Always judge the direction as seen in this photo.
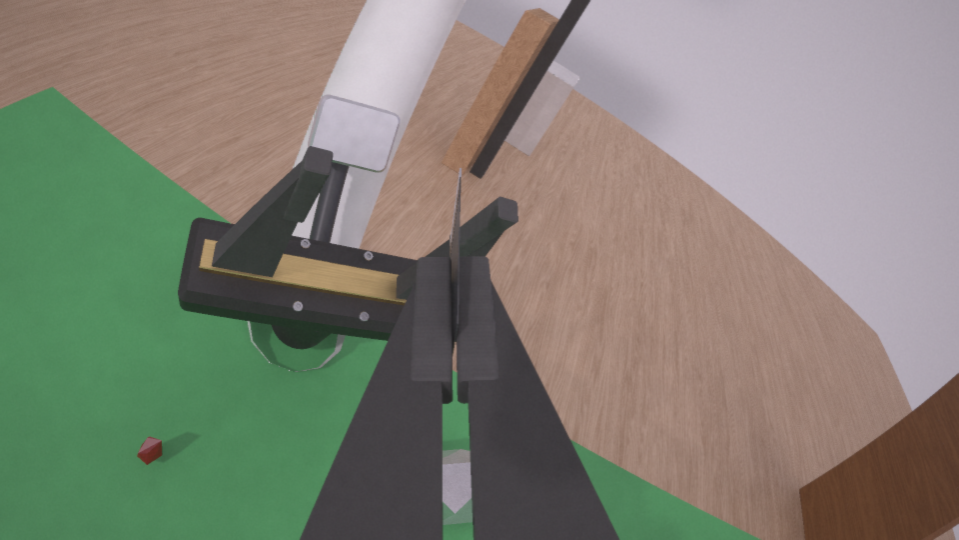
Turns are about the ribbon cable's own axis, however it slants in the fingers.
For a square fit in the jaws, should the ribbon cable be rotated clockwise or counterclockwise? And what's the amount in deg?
5.9° counterclockwise
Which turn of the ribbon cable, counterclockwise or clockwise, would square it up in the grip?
Counterclockwise
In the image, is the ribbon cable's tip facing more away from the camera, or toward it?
Away
